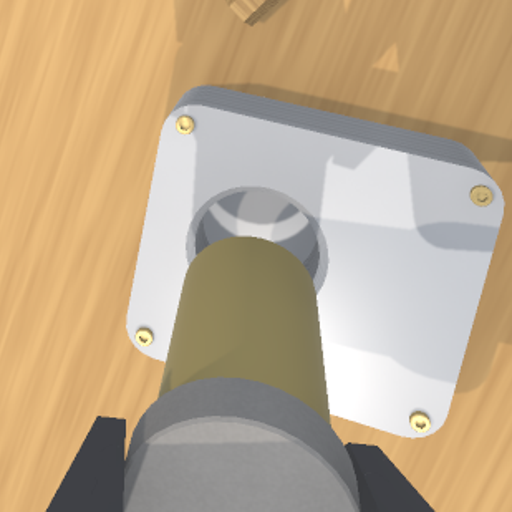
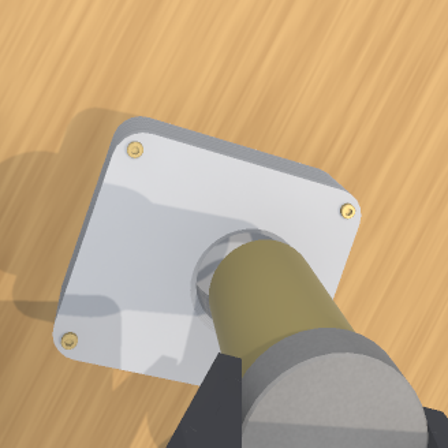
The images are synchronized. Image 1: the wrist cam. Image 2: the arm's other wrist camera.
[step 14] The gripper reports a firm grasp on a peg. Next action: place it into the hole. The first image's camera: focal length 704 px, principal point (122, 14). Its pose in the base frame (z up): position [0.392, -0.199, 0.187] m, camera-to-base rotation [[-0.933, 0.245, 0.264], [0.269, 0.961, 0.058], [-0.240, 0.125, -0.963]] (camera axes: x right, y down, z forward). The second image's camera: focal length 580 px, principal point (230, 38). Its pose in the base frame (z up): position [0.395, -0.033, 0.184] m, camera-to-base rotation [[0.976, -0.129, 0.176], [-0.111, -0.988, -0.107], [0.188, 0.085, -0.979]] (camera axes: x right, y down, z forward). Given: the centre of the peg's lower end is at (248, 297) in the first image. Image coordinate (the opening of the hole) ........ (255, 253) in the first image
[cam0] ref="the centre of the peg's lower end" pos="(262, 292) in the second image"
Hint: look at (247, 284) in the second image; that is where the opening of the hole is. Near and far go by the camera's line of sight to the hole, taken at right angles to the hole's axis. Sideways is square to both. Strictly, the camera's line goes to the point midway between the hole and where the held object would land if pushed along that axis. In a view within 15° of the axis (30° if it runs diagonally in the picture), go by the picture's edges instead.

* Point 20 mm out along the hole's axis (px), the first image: (250, 295)
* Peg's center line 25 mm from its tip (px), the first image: (244, 370)
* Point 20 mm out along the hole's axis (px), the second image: (263, 322)
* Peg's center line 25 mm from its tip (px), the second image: (284, 343)
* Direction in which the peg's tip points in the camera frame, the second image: [-0.16, -0.04, 0.99]
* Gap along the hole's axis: 13 mm
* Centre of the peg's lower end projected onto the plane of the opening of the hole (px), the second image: (251, 270)
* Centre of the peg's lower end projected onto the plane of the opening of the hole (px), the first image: (252, 270)

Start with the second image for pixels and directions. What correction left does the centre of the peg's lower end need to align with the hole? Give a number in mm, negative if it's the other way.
3

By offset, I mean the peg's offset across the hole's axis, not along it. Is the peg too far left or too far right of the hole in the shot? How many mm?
Right, 3 mm

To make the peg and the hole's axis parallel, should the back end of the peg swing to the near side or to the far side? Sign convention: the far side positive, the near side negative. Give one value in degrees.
3

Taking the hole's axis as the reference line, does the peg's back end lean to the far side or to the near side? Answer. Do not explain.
Near side

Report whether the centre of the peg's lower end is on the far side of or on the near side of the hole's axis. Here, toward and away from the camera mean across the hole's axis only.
Near side

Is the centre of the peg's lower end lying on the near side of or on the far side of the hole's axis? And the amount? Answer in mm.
3 mm to the near side

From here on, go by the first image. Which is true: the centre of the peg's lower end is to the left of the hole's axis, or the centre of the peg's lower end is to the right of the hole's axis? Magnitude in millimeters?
0 mm

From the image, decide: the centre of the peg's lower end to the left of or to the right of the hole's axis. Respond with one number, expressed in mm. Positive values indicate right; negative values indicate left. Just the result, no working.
0
